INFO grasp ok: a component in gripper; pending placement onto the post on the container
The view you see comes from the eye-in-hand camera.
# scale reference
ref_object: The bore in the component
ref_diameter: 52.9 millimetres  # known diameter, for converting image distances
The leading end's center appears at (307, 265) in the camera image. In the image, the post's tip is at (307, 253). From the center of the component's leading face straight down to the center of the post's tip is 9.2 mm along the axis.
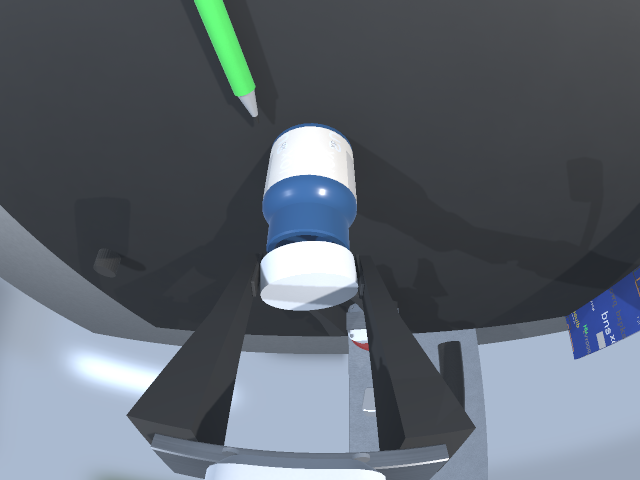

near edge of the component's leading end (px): (308, 240)
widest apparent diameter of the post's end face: 80 px
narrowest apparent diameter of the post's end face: 40 px
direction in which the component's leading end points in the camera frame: [-0.09, -0.85, 0.52]
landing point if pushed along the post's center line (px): (307, 251)

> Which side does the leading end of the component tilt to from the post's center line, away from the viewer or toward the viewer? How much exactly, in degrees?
0°

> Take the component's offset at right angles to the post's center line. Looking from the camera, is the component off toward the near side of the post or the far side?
Near side

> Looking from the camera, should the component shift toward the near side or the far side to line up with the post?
Far side
